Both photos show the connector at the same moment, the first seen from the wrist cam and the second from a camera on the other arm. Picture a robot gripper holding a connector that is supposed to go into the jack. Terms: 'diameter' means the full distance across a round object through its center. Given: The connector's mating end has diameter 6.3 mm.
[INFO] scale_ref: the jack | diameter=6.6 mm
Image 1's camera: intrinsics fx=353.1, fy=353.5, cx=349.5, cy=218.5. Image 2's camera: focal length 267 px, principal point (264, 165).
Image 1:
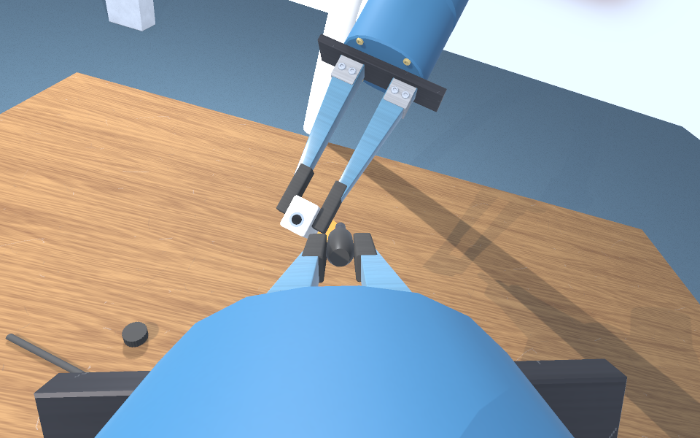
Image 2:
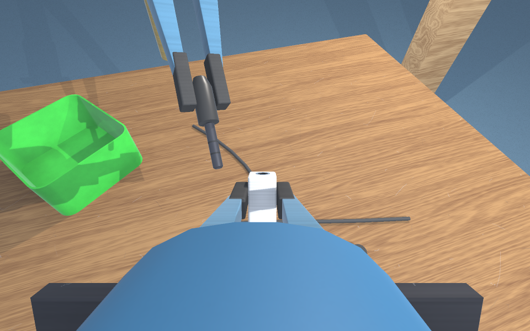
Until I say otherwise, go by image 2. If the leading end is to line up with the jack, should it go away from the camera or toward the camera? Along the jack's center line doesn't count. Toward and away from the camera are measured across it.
Away
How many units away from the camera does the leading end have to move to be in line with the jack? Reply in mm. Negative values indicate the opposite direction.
5.6
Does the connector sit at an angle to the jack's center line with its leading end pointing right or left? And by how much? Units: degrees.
Right, 12 deg
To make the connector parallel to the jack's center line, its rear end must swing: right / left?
Right
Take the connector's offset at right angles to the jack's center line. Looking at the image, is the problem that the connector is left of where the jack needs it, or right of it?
It's left of it.
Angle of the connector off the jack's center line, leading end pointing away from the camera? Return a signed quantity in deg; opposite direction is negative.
-16
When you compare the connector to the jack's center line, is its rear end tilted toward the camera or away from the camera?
Away
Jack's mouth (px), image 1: (296, 219)
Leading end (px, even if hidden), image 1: (340, 226)
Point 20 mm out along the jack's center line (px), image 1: (289, 215)
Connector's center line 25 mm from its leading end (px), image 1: (340, 237)
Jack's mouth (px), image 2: (262, 173)
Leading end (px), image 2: (218, 168)
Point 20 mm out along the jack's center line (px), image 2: (262, 143)
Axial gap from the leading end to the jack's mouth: 4.7 mm
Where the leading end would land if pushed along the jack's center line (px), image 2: (218, 175)
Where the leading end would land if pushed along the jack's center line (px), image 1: (341, 227)
